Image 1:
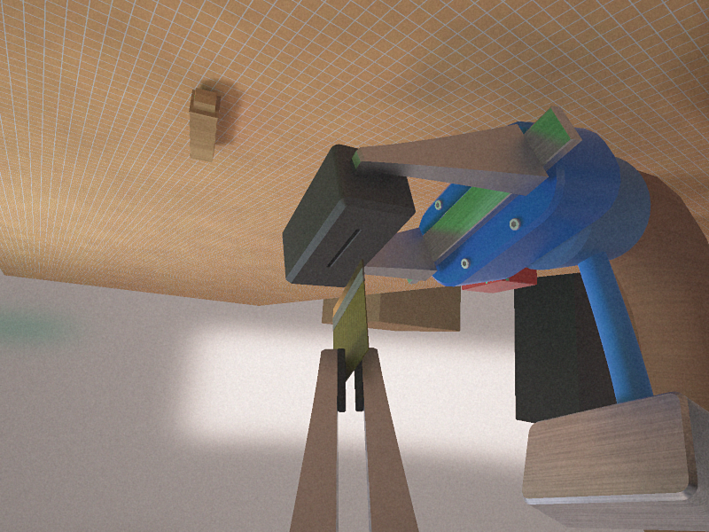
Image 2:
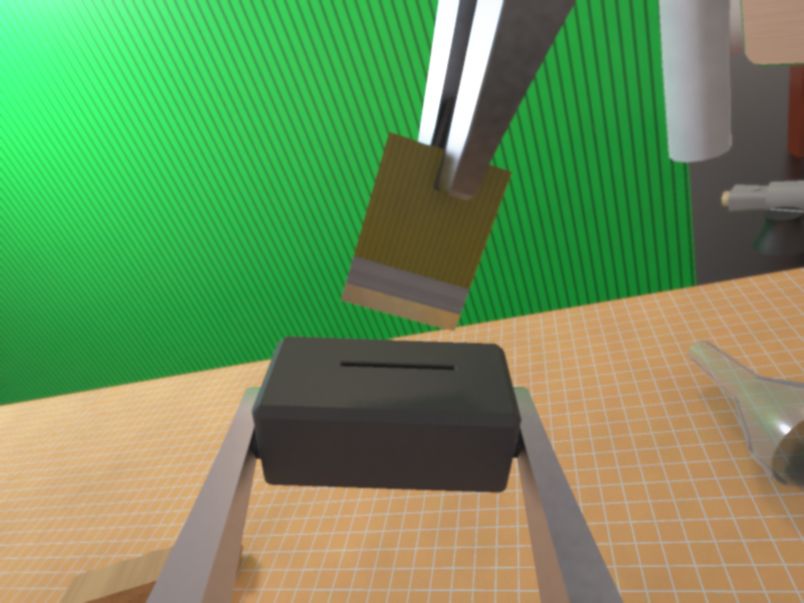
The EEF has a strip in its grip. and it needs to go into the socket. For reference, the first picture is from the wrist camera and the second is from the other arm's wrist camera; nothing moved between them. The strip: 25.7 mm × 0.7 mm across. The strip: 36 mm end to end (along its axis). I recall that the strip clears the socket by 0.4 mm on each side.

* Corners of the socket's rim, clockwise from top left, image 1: (356, 229), (360, 230), (329, 267), (326, 267)
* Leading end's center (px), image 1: (347, 285)
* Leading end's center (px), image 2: (398, 315)
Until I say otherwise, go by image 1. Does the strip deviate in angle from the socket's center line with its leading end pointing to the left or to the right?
Right
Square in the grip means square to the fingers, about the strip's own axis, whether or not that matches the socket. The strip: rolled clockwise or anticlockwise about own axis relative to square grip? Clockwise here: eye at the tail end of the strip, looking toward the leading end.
Clockwise
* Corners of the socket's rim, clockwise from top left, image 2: (341, 361), (454, 365), (455, 369), (340, 365)
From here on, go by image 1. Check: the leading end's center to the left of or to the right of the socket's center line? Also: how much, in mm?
Left, 0.1 mm
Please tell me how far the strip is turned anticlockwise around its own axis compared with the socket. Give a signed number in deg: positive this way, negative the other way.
1
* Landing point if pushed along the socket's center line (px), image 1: (342, 250)
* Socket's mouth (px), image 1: (342, 249)
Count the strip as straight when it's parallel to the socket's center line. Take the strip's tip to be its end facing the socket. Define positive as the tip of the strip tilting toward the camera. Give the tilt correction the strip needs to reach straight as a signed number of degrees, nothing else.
21
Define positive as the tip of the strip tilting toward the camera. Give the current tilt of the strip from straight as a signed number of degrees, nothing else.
-21
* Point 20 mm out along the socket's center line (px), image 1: (350, 301)
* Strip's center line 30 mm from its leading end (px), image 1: (349, 358)
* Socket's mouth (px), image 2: (398, 365)
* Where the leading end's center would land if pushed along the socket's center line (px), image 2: (397, 365)
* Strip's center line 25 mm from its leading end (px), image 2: (434, 204)
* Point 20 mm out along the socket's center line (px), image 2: (400, 292)
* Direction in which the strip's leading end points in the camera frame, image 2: [-0.30, 0.91, 0.28]
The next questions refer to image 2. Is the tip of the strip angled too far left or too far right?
Too far left
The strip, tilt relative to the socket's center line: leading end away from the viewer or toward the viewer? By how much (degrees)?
Toward, 15°
